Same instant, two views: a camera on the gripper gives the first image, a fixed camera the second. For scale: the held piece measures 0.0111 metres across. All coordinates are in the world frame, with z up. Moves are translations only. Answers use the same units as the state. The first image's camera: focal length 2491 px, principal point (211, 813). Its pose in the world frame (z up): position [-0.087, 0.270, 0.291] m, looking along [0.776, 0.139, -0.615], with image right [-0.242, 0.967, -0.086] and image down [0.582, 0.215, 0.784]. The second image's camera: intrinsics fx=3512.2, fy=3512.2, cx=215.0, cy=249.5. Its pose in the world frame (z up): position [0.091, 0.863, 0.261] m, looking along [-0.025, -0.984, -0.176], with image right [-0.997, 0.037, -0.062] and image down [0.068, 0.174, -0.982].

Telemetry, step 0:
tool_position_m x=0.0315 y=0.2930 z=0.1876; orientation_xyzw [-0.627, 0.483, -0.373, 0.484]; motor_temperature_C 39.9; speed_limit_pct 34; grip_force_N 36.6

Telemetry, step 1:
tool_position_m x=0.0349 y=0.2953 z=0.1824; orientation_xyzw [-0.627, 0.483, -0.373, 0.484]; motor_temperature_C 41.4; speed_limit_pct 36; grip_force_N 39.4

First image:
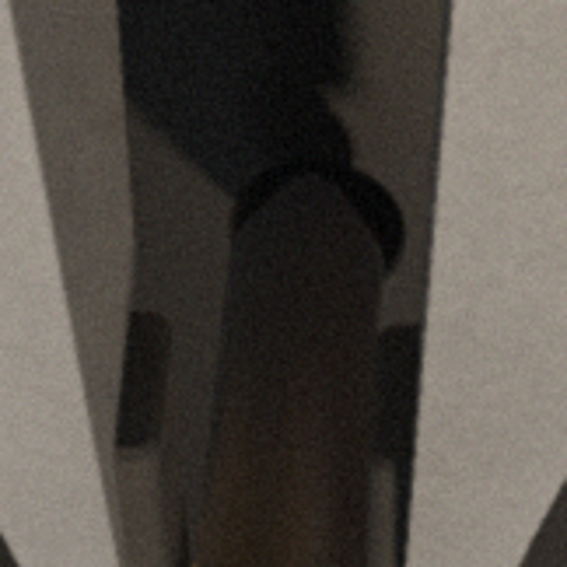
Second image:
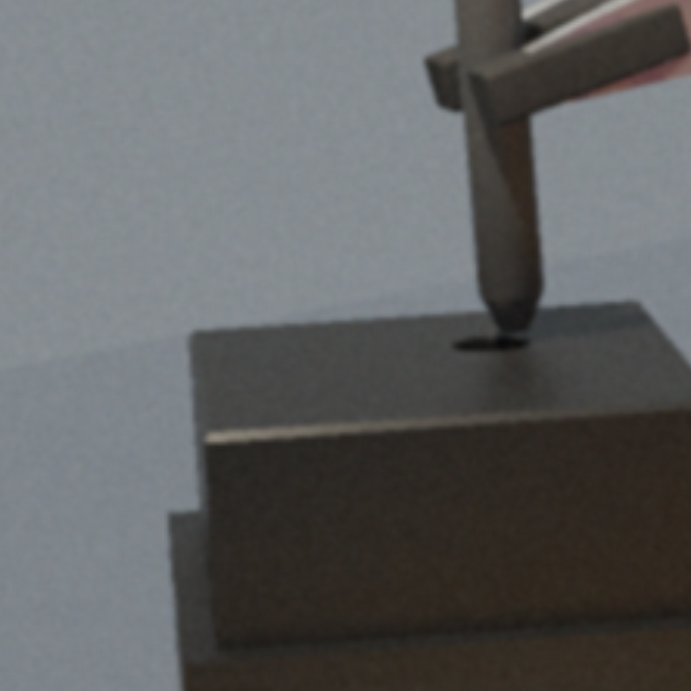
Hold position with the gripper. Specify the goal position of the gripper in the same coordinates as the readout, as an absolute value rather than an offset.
x=0.0349 y=0.2953 z=0.1824
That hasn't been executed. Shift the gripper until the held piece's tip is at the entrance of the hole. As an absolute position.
x=0.0390 y=0.2968 z=0.1807
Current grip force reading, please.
39.4 N
